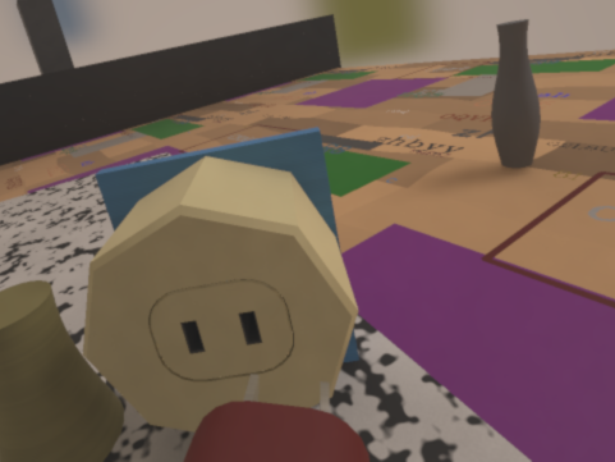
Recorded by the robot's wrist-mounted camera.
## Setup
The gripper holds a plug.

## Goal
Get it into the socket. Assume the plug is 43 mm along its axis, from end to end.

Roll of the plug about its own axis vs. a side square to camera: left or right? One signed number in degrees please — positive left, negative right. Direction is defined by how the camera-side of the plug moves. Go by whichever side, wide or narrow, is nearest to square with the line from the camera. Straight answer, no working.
+5
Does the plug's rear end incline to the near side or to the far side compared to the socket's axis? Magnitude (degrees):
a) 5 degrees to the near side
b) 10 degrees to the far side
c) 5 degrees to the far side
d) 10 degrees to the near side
d
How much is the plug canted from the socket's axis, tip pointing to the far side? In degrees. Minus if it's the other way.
+10
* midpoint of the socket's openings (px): [221, 332]
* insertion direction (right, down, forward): [0.02, -0.29, 0.96]
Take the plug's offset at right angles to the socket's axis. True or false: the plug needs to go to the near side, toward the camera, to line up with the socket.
True
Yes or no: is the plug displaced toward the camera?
No
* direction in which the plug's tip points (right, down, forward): [0.15, -0.12, 0.98]
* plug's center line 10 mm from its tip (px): [283, 435]
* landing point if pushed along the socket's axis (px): [286, 339]
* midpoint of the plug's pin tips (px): [289, 392]
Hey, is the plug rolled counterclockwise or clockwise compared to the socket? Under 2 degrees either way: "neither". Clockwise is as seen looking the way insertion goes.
clockwise
